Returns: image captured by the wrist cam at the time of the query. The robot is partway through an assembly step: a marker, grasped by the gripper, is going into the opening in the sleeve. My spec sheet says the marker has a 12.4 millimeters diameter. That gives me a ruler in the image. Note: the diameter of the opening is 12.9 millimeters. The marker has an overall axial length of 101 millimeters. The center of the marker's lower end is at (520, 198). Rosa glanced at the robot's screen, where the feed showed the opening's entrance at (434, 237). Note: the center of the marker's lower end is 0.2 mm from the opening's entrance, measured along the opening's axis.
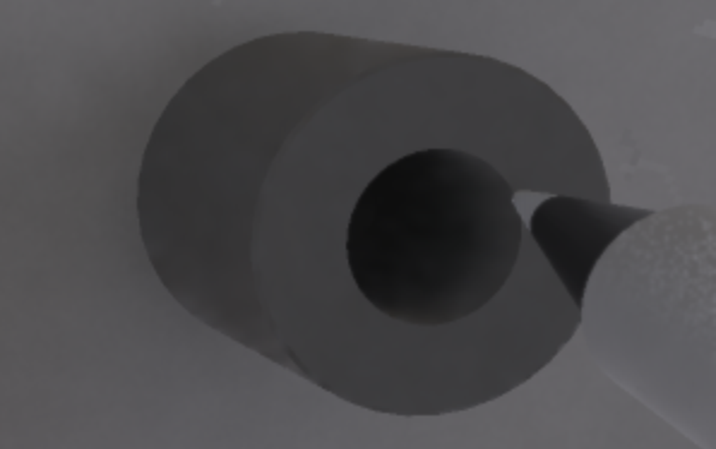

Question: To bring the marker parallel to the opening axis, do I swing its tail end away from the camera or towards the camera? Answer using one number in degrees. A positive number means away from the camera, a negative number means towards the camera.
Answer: 1

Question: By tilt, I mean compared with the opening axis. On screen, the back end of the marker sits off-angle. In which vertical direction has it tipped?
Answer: Down

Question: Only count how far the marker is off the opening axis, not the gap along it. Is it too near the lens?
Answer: No

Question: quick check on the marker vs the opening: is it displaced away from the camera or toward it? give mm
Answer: away from the camera, 5.0 mm
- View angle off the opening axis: 22 degrees
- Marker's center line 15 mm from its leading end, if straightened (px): (612, 223)
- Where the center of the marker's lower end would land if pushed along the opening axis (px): (519, 198)
